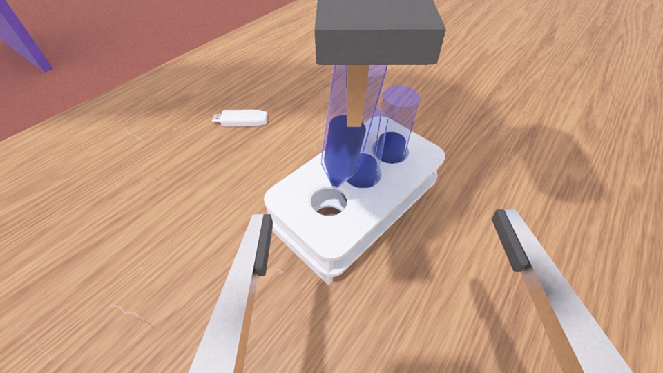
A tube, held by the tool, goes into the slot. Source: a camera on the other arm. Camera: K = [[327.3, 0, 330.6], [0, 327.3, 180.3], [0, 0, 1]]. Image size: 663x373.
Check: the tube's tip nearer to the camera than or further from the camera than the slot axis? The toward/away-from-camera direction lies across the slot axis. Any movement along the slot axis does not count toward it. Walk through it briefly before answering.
Tip at (335, 184), slot at (329, 199)
Gap along the axis ≈ 6.9 mm
Pushed straight in, it lands at (335, 193)
Its miss has a component of 6.1 px further from the camera
Scale that way ≈ 1.57 px/mm
Offset = 6.1 / 1.57 = 3.9 mm
Answer: Further
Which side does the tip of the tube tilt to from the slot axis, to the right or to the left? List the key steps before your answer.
Tip at (335, 184)
30 mm back along its center line: (344, 140)
If it were straight, that would be at (336, 139)
The difference has a component of 8.0 px to the right
At about 2.37 px/mm, that's 8.0 / 2.37 = 3.4 mm
Its tail end leans asin(3.4 / 30) = 7° that way, so its tip points to the left
Answer: Left
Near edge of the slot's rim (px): (328, 214)
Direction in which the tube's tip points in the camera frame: [-0.12, 0.63, 0.77]
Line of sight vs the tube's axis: 39°
